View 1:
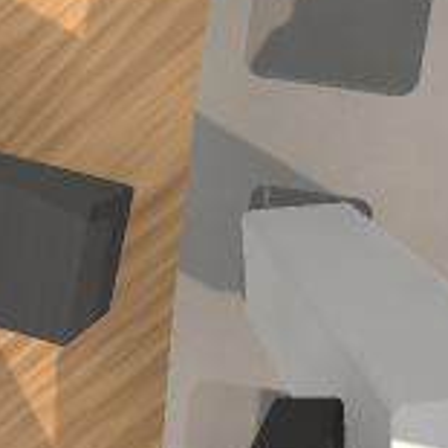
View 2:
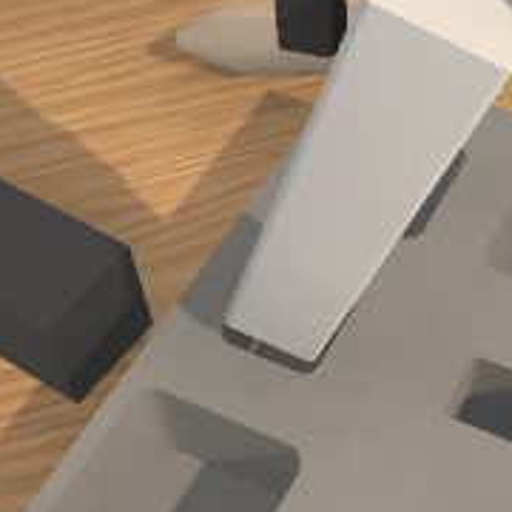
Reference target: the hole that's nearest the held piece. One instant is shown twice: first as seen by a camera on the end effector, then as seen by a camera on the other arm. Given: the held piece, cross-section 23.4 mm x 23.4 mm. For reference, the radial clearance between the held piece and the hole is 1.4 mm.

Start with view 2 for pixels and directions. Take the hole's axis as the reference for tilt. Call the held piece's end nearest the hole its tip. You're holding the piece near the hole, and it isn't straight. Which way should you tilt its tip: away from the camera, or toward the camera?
toward
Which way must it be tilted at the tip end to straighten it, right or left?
right
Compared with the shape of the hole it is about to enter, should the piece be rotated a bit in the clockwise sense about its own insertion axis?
Yes
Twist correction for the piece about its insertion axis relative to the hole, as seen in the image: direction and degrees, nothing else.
clockwise 9°
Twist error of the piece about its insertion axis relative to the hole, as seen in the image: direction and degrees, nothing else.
counterclockwise 9°
